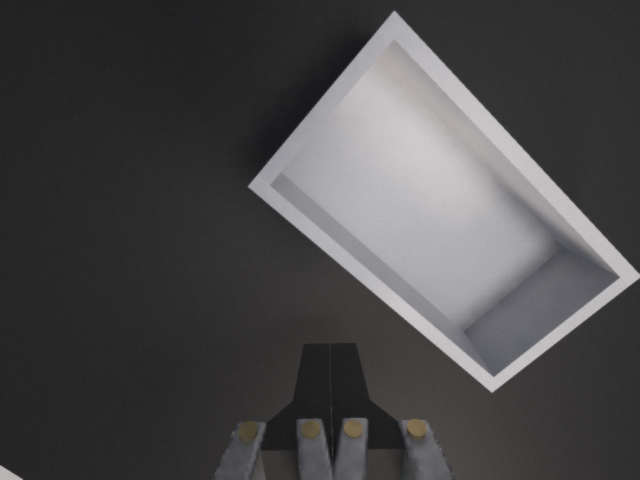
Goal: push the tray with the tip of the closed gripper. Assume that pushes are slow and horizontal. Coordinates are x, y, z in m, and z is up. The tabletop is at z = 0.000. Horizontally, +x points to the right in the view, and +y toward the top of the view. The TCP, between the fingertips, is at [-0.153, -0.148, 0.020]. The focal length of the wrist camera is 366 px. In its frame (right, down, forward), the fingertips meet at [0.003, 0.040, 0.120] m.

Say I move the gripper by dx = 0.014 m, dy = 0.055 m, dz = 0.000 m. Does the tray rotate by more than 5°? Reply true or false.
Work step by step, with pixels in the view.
The push goes from [330, 360] to [382, 195].
In the view, it goes mostly up.
The center of mass is at [432, 216]. Projected to the push's height, it's at [441, 224].
The push's line passes left of the center of mass.
Pushing up, left of the center of mass, turns it clockwise.
Answer: true
